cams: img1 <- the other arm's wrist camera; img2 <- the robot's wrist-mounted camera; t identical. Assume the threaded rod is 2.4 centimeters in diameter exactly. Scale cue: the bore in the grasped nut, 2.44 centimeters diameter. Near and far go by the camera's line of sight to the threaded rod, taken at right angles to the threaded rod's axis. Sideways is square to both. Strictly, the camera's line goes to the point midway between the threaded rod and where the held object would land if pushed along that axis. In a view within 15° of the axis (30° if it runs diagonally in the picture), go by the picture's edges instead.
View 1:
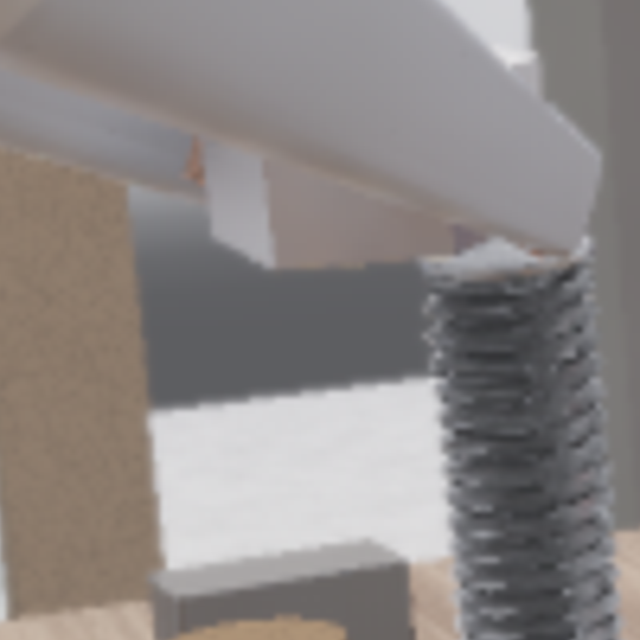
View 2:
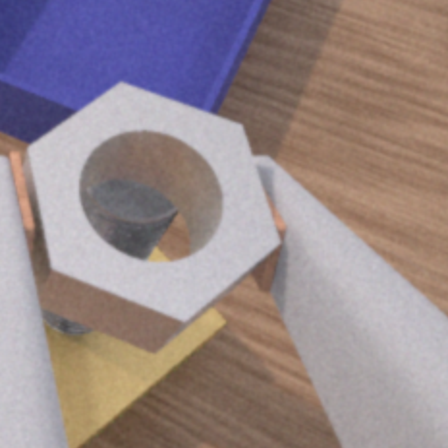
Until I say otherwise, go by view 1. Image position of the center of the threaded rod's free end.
(505, 245)

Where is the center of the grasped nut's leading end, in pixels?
(380, 226)

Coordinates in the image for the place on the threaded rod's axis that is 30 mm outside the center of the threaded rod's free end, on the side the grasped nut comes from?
(484, 22)

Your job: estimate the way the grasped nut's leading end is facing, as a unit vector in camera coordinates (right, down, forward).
[0.10, 0.95, 0.30]

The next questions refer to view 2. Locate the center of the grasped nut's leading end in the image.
(125, 238)

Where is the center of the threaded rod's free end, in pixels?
(136, 168)

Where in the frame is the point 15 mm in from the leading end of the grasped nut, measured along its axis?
(143, 206)

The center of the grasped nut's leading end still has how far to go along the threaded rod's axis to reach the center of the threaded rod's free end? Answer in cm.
0.64 cm

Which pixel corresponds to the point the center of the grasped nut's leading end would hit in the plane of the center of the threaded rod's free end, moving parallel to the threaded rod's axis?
(118, 250)

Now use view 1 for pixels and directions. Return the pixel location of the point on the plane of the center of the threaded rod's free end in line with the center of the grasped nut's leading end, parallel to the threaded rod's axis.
(386, 274)

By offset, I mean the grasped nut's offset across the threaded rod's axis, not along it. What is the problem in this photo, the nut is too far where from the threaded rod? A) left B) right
A

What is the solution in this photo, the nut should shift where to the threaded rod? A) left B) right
B

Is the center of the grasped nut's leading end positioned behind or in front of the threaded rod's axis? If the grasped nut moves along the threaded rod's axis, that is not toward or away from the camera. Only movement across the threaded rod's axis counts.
in front

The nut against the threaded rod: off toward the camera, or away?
toward the camera
